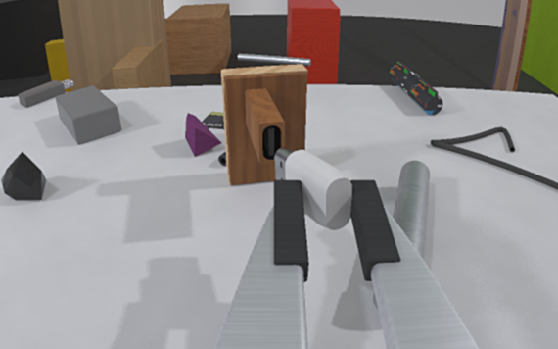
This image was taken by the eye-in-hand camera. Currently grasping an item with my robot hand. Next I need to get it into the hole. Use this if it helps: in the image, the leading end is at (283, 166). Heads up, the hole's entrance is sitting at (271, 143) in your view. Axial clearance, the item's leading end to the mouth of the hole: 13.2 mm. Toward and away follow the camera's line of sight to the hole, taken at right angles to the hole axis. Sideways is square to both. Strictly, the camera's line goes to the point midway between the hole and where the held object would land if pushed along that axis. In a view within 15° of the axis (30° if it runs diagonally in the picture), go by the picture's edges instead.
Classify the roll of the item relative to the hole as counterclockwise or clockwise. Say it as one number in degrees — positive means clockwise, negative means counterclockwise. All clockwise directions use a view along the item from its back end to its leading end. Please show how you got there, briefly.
Across its leading end, its midline runs from (282, 147) to (284, 184)
Matched to the hole, that would run from (282, 147) to (284, 184)
So it's rolled about 0°
So: 0

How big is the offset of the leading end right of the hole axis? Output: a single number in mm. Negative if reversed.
0.5

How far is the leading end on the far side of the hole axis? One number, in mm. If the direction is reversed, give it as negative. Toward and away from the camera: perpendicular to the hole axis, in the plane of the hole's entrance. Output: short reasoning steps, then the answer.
Leading end at (283, 166), hole at (271, 143)
Gap along the axis ≈ 13.2 mm
Pushed straight in, it lands at (276, 150)
Its miss has a component of 8.6 px away from the camera
Scale that way ≈ 2.13 px/mm
Offset = 8.6 / 2.13 = 4.0 mm
So: 4.0

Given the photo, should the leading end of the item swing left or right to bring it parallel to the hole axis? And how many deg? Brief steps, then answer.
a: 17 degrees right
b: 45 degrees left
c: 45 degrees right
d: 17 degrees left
Leading end at (283, 166)
30 mm back along its center line: (324, 194)
If it were straight, that would be at (303, 211)
The difference has a component of 26.2 px right
At about 3.04 px/mm, that's 26.2 / 3.04 = 8.6 mm
Its back end leans asin(8.6 / 30) = 17° that way, so its leading end points left
So: a

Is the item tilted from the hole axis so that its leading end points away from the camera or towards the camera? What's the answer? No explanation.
away

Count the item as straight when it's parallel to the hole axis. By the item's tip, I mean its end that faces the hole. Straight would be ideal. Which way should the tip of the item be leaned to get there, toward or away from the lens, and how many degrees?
Toward the lens, 3°
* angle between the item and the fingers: 28 degrees
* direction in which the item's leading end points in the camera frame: [-0.43, -0.32, 0.84]
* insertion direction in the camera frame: [-0.20, -0.50, 0.85]
